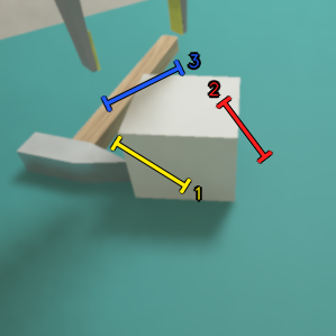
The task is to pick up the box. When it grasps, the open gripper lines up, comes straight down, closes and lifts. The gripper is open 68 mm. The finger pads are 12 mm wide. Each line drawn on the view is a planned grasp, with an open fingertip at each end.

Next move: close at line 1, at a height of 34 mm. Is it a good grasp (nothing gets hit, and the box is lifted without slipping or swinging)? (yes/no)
no
